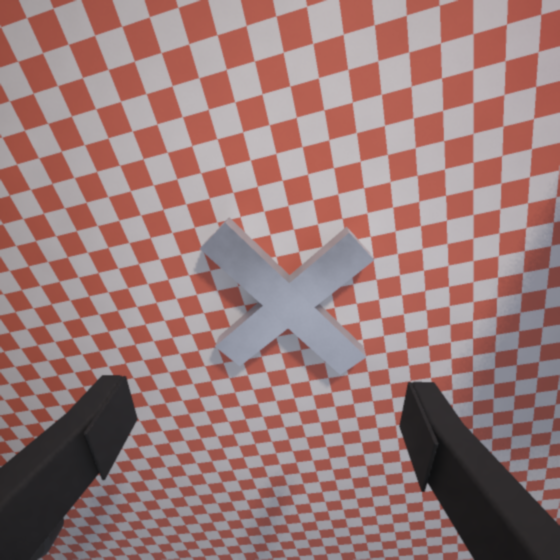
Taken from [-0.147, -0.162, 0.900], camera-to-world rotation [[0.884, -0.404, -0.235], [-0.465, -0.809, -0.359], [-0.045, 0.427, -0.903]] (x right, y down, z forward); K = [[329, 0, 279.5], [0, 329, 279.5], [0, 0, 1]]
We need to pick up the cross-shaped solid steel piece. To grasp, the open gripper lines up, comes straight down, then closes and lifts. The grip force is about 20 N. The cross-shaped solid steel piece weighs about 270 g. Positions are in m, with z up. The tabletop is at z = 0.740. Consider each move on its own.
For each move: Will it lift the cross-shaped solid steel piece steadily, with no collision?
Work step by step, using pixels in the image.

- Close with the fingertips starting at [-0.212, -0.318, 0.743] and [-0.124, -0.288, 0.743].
Open fingertips: [313, 411] and [434, 325]
Their height above the table: 0.003 m
Way in: clear.
Between the pads: nothing. They close 0.005 m to the side of it.
Answer: No.

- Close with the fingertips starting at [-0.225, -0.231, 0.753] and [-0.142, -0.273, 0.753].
Open fingertips: [223, 324] and [400, 327]
Their height above the table: 0.013 m
Way in: clear.
Between the pads: nothing. They close 0.003 m short of it.
Answer: No.
